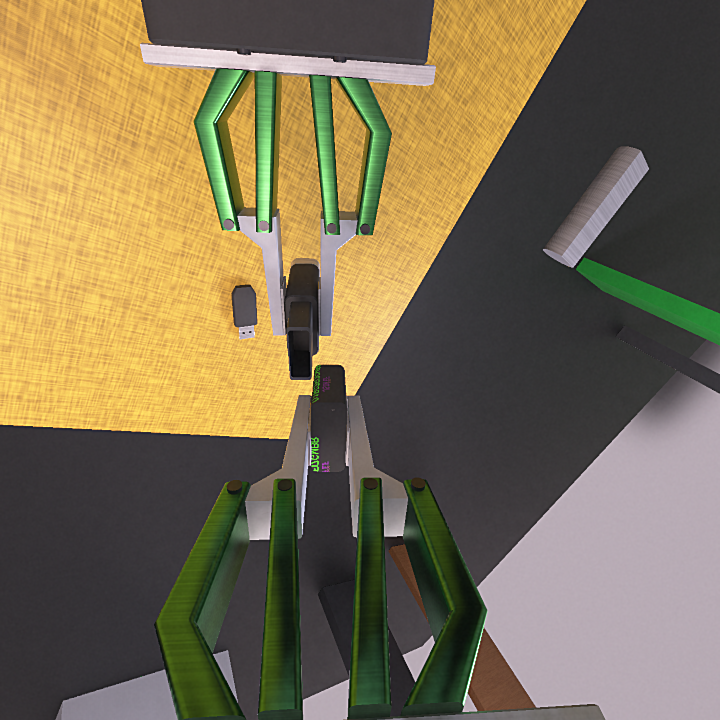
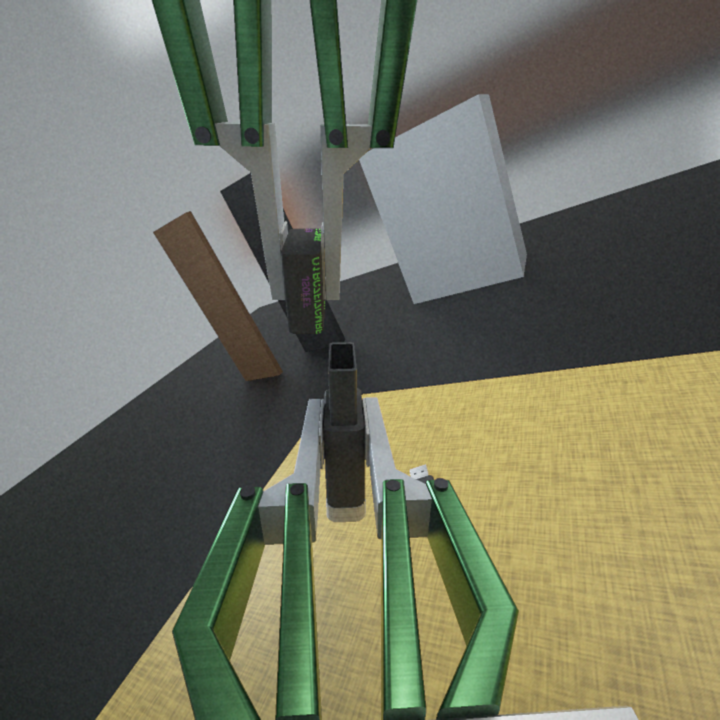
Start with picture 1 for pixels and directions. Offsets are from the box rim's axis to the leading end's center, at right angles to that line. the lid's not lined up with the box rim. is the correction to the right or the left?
to the left
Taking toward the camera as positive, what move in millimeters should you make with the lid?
13.8 mm
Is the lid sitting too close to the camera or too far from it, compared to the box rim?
Too far
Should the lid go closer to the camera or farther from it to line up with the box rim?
Closer
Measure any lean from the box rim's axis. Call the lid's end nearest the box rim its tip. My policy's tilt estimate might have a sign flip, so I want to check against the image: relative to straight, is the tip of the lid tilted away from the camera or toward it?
The tip is tilted away from the camera.
